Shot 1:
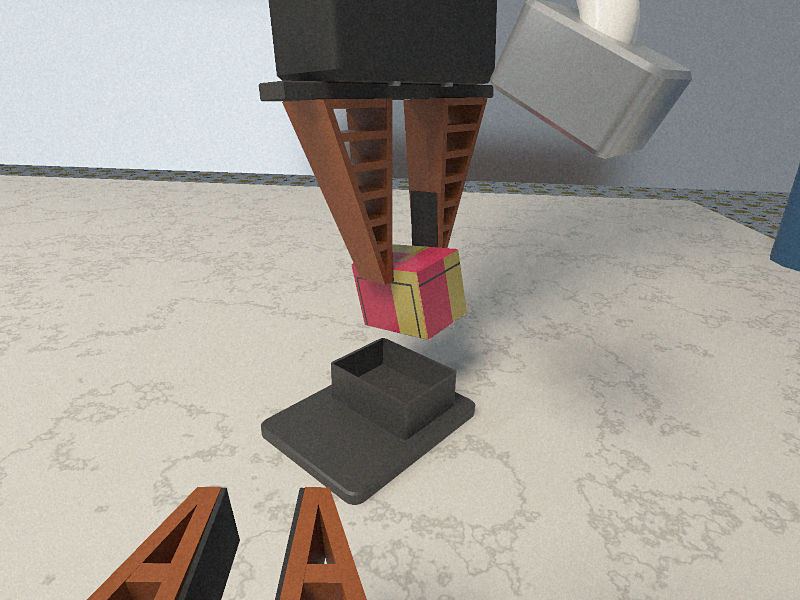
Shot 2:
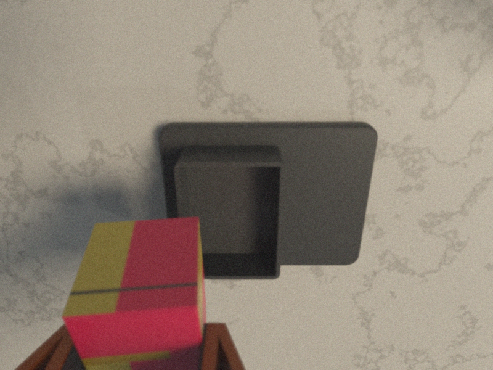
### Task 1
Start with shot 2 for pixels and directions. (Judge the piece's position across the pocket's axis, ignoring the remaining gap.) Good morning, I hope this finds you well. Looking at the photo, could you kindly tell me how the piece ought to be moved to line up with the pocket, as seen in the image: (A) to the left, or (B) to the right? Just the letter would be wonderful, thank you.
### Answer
B

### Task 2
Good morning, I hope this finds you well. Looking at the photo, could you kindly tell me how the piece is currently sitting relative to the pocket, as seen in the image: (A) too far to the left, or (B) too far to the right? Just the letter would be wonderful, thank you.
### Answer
A

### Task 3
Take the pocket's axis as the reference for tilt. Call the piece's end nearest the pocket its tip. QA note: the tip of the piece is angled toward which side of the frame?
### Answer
Left

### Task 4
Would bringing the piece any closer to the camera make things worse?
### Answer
No

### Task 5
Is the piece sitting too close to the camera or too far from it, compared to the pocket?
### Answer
Too far

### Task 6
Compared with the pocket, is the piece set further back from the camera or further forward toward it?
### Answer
Further back

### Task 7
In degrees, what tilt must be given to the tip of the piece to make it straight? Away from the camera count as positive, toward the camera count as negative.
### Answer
+8°

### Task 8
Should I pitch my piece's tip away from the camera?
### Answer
Yes.
